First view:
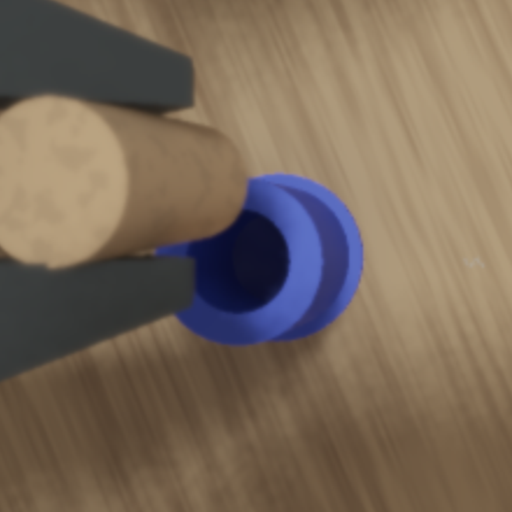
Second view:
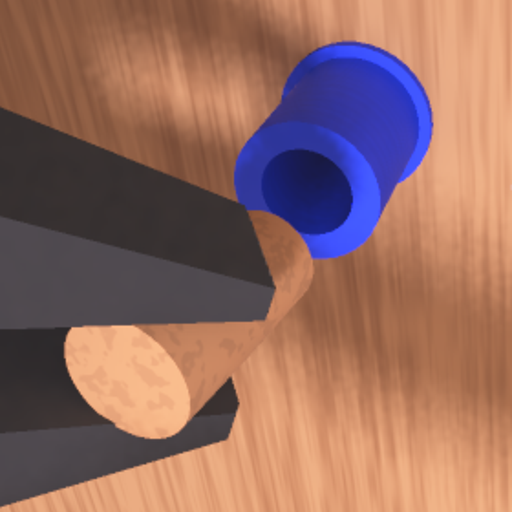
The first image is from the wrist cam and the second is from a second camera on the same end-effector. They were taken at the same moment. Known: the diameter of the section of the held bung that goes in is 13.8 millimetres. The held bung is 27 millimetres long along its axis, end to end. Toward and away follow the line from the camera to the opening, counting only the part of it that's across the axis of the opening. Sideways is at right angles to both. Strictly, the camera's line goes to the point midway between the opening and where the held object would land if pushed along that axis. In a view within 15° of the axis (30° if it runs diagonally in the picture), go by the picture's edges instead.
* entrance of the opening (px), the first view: (238, 261)
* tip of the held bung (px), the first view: (194, 181)
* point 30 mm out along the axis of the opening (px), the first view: (176, 266)
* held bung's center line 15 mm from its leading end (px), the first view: (123, 181)
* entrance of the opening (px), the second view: (306, 193)
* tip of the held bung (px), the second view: (267, 256)
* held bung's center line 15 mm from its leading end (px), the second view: (197, 318)
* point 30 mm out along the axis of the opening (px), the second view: (237, 296)
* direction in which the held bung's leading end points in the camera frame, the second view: [0.34, -0.52, 0.79]
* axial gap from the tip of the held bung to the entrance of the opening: 32.4 mm
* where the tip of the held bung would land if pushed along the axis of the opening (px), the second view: (340, 148)
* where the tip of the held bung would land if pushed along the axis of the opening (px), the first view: (257, 192)
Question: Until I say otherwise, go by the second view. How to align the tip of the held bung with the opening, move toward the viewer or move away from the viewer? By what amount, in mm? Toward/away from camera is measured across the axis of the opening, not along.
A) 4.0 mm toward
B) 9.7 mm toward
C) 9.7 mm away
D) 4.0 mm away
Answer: C
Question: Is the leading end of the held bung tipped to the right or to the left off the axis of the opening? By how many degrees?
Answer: 10.0 degrees right
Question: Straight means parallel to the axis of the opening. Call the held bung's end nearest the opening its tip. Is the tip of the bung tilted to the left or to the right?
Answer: The tip is tilted to the right.
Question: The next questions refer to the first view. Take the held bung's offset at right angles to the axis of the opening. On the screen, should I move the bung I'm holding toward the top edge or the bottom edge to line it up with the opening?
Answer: bottom
